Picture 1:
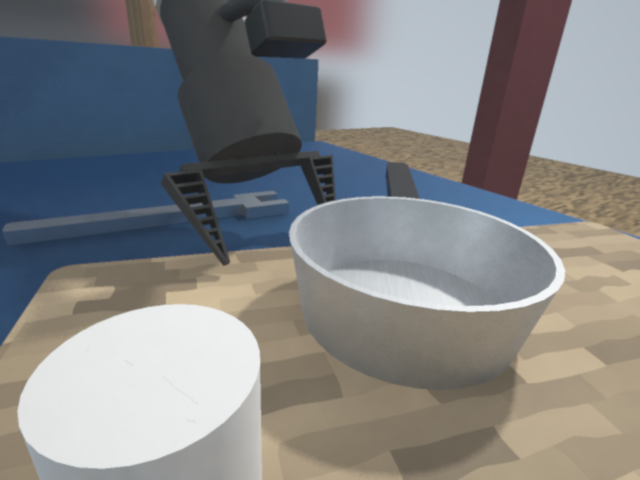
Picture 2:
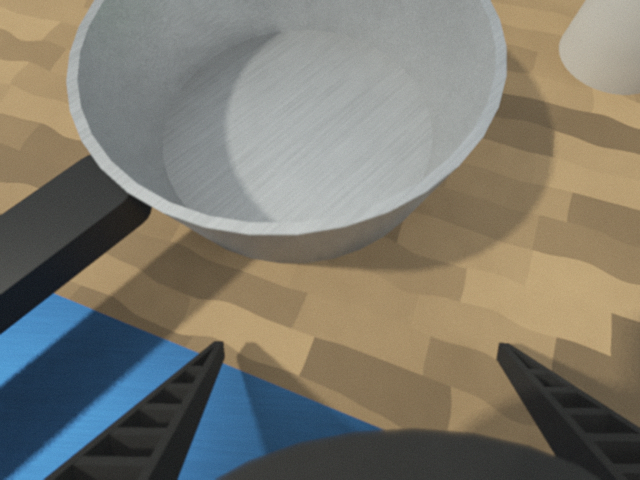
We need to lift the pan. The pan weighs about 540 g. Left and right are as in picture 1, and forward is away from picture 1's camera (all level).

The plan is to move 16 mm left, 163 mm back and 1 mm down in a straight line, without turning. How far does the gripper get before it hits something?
About 43 mm
